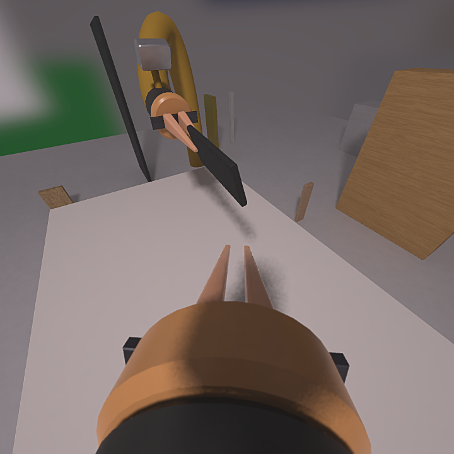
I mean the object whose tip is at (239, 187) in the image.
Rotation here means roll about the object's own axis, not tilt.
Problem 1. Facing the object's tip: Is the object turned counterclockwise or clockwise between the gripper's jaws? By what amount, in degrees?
counterclockwise, 16.8°
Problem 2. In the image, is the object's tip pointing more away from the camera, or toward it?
toward
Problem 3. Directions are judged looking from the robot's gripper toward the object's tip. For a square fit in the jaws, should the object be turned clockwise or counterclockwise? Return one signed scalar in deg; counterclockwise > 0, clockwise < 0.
16.8
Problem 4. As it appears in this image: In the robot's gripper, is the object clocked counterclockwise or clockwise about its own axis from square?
counterclockwise
